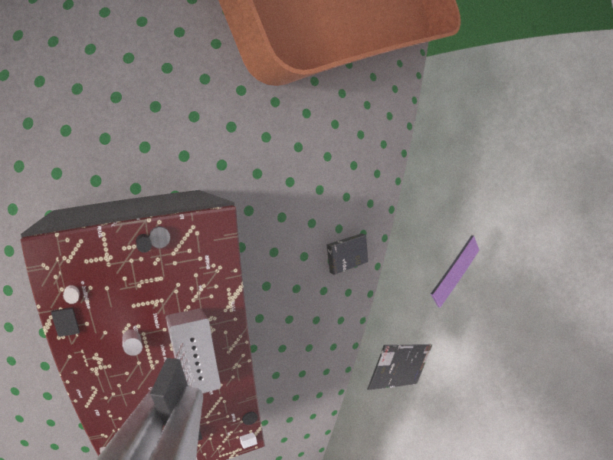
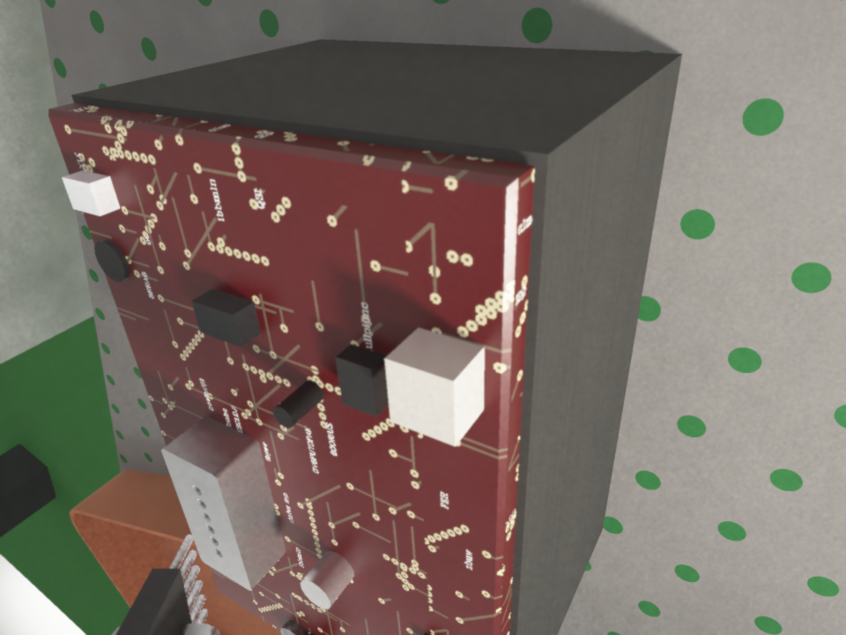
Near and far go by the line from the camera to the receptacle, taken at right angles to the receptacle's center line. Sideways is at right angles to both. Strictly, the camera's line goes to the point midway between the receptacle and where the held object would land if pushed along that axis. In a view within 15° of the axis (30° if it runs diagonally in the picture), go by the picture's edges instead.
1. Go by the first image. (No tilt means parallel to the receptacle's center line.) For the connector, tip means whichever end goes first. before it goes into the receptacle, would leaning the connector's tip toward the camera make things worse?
yes

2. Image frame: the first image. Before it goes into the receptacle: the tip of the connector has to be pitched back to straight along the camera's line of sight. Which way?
Away from the lens

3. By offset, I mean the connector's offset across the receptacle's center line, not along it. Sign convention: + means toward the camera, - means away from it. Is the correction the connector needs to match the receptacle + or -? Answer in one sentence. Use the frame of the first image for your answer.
The correction is -.

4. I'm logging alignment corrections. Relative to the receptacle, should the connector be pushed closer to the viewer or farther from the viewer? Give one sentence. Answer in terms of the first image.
It should be pushed farther from the viewer.

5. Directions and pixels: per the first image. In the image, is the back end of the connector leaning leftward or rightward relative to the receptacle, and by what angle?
Leftward, 32°

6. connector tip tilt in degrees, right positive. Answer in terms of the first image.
32

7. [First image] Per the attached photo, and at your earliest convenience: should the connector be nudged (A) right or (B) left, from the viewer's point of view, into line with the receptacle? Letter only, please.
A
